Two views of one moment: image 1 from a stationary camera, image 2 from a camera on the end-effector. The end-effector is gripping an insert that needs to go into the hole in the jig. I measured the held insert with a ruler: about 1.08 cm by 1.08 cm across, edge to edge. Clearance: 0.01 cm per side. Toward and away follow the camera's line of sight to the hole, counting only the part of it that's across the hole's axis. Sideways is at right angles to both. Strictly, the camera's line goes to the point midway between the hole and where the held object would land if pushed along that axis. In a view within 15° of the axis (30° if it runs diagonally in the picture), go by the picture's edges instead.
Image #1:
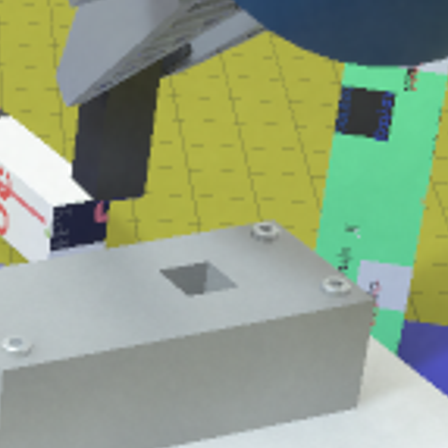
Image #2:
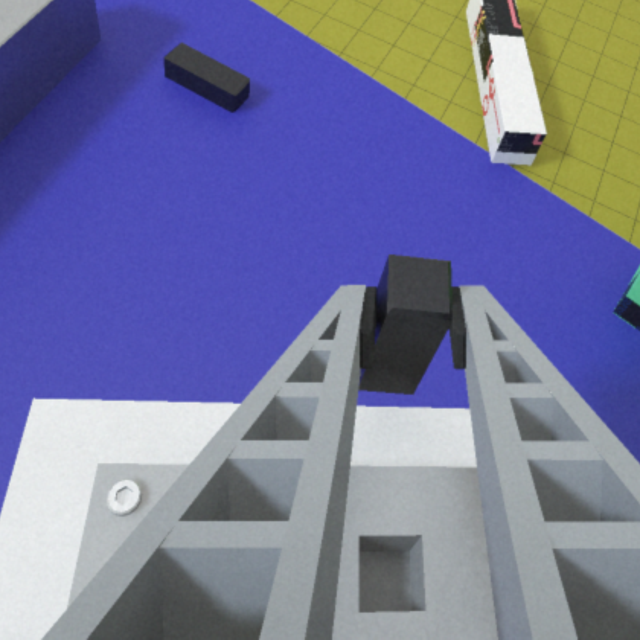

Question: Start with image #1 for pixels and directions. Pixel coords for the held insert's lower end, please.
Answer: (107, 190)
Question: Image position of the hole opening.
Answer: (198, 278)
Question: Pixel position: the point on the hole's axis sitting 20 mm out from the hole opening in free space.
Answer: (211, 179)
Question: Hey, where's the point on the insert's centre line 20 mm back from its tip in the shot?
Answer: (118, 94)
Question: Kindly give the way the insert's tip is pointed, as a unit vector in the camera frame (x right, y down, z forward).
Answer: [-0.06, 0.83, 0.56]
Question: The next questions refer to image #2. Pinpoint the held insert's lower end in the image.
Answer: (385, 366)
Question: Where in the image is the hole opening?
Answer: (391, 572)
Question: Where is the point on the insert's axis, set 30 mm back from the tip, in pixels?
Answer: (417, 293)
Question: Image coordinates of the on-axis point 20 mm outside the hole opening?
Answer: (414, 543)
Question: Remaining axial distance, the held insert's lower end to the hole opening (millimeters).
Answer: 2.8 mm
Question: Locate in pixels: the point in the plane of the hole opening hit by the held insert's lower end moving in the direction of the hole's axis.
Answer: (383, 372)
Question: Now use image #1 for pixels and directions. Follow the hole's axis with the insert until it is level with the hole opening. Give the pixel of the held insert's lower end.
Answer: (105, 203)
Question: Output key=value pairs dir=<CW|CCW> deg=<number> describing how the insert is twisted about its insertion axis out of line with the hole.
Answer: dir=CW deg=3
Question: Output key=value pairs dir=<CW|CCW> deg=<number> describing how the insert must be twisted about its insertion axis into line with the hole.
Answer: dir=CCW deg=3
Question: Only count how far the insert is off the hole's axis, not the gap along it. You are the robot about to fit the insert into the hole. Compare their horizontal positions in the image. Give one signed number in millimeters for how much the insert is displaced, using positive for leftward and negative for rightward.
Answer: +19.1 mm
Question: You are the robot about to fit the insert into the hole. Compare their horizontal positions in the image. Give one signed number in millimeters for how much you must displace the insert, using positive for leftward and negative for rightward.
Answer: -19.1 mm
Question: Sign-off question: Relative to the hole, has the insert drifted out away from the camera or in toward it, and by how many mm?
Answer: Out away from the camera, 28.2 mm
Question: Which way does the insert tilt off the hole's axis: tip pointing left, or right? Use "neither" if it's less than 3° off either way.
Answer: neither
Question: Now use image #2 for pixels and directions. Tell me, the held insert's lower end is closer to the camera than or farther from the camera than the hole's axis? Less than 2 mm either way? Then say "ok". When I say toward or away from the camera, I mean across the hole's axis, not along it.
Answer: farther
